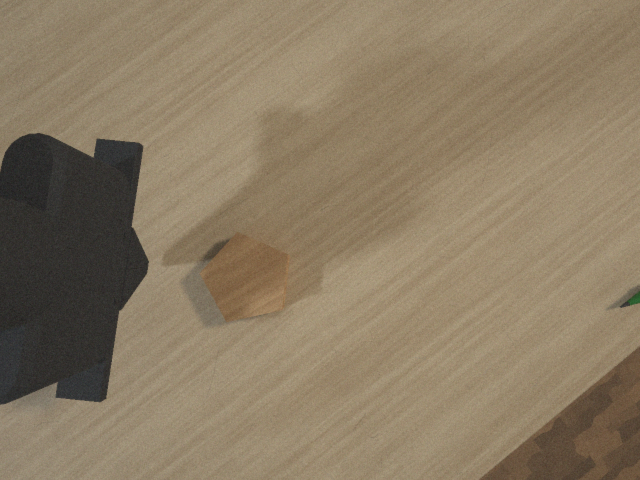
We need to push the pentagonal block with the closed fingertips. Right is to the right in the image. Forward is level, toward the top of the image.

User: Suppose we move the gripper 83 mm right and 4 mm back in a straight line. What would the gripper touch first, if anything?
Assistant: The pentagonal block
